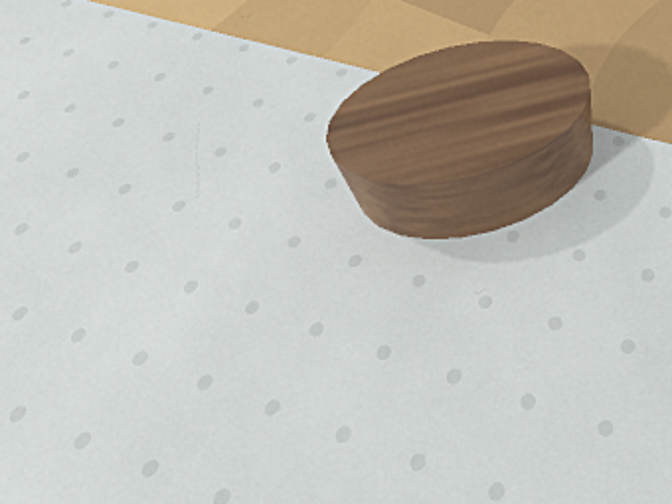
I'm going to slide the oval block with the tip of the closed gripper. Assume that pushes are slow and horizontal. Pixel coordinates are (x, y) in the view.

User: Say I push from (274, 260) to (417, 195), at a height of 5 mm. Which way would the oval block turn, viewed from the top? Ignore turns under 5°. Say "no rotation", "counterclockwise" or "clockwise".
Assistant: no rotation
